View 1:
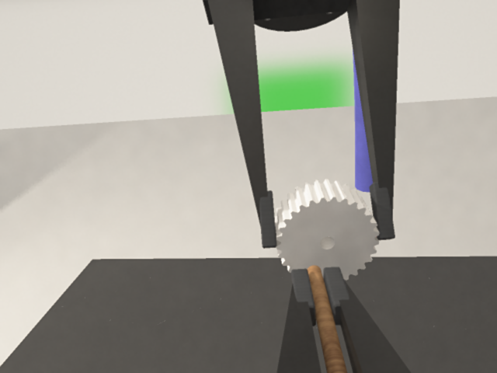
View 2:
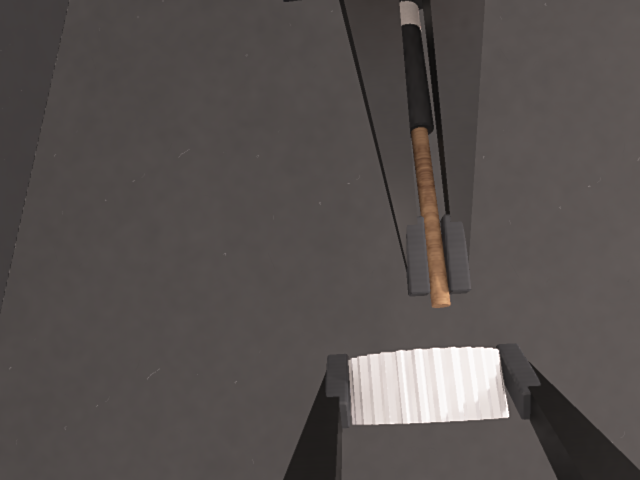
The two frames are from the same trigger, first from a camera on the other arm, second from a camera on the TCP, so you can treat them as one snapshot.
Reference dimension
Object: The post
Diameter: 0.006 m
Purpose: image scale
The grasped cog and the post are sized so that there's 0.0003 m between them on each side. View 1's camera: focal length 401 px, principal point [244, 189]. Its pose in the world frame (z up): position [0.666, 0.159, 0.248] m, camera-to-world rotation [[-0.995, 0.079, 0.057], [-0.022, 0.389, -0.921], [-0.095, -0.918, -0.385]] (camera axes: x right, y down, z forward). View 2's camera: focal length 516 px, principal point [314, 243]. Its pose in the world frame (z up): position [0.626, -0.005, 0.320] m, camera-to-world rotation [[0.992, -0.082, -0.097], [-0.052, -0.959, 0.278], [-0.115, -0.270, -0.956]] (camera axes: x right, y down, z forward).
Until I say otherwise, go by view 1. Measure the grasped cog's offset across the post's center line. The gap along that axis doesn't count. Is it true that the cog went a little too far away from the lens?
No
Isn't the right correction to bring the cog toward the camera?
No
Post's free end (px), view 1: [313, 271]
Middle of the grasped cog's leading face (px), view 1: [327, 243]
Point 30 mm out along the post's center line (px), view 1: [305, 233]
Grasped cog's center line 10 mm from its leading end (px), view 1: [323, 231]
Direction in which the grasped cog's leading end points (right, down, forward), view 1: [-0.02, 0.42, -0.91]
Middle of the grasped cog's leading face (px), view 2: [421, 356]
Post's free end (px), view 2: [441, 306]
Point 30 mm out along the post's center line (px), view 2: [453, 403]
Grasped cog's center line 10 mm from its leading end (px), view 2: [425, 390]
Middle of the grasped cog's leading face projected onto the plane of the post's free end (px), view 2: [415, 306]
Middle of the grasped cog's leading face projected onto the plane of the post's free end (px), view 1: [334, 264]
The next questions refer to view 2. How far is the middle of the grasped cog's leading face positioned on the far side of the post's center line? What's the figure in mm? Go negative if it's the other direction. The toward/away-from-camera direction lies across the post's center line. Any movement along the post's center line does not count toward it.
-3.7
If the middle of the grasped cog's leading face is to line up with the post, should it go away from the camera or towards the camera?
Away
